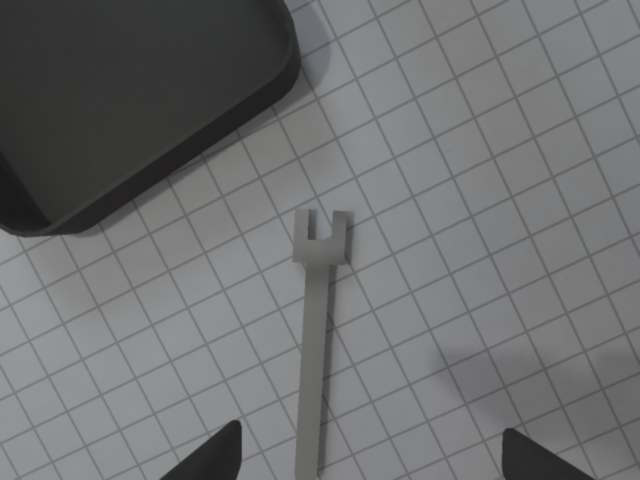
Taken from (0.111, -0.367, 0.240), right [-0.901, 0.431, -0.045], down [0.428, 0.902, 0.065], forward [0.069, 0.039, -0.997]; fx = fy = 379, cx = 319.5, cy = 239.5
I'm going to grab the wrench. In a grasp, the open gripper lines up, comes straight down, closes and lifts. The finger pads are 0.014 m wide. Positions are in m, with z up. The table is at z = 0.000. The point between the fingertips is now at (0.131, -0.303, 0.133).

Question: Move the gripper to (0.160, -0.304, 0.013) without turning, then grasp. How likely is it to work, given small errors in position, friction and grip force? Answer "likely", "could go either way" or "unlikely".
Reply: unlikely

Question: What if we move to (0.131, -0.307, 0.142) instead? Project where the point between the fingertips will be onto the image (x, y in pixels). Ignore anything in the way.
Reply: (365, 451)

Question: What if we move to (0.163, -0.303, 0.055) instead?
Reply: (298, 376)

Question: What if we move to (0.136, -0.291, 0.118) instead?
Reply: (369, 453)

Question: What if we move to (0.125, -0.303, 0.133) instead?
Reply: (390, 437)

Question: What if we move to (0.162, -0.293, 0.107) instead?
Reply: (297, 457)

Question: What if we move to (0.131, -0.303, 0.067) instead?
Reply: (357, 359)
